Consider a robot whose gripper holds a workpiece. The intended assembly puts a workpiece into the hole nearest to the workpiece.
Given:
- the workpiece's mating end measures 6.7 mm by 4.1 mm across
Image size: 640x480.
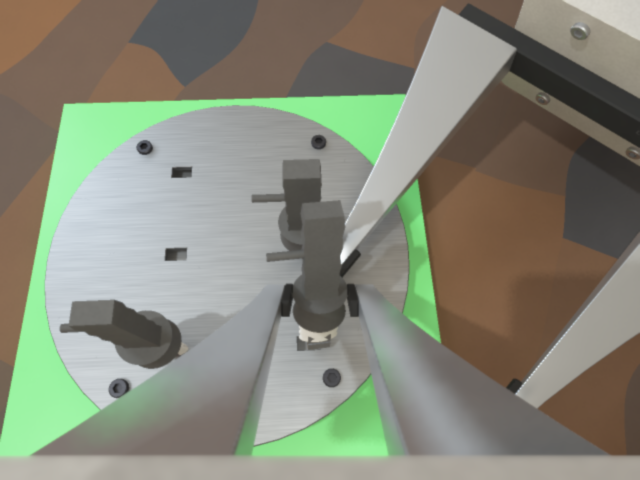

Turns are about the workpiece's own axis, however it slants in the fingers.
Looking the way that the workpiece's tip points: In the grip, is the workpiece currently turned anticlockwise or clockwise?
anticlockwise

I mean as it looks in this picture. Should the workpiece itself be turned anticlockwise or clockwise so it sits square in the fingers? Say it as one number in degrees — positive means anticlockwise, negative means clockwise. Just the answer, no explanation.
-9

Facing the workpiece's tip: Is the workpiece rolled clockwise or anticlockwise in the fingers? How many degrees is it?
clockwise, 9°

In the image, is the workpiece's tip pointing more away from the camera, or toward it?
away
